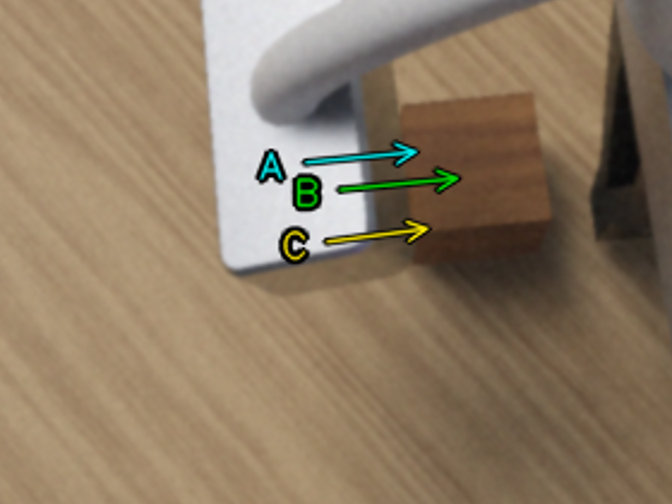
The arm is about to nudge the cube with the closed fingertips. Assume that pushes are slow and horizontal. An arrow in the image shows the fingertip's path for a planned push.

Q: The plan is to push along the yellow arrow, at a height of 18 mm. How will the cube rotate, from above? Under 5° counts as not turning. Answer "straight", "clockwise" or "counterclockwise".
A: counterclockwise
